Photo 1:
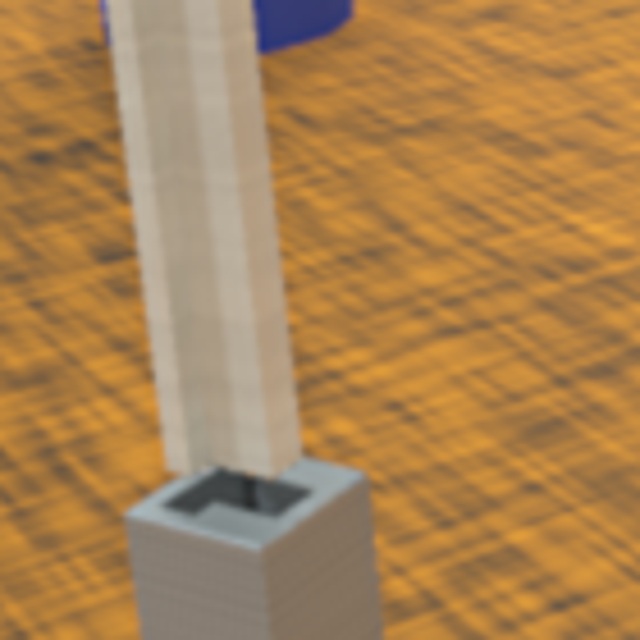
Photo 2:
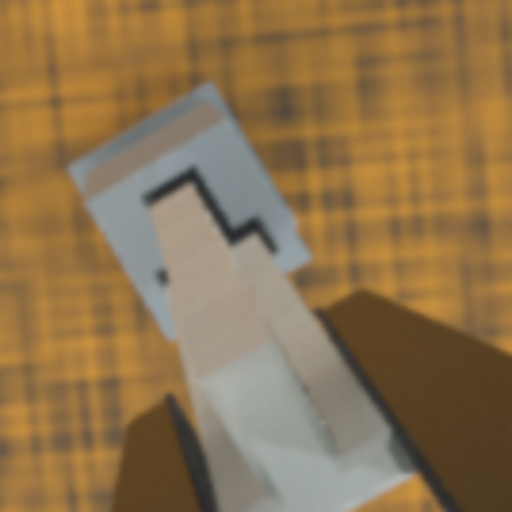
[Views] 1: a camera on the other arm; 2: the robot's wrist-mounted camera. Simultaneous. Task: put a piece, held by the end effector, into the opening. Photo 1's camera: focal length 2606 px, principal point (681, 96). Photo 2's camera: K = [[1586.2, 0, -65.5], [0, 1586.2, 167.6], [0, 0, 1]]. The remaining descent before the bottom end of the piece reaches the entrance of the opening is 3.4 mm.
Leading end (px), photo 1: (245, 464)
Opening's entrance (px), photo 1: (247, 490)
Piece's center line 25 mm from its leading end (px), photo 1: (223, 281)
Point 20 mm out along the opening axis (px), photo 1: (230, 346)
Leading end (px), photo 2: (196, 239)
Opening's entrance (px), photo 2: (198, 230)
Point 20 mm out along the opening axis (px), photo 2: (209, 255)
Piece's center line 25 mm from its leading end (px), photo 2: (211, 273)
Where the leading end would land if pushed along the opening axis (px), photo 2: (195, 235)
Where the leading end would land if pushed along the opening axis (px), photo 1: (248, 488)
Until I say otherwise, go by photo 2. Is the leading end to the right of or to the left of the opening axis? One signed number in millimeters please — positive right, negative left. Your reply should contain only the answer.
-0.4
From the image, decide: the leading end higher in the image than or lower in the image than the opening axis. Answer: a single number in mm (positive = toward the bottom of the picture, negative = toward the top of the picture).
+0.6
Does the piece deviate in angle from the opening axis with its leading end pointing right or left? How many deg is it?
0 deg
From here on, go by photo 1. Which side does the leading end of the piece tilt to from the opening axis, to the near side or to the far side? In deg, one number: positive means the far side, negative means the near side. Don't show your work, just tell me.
0
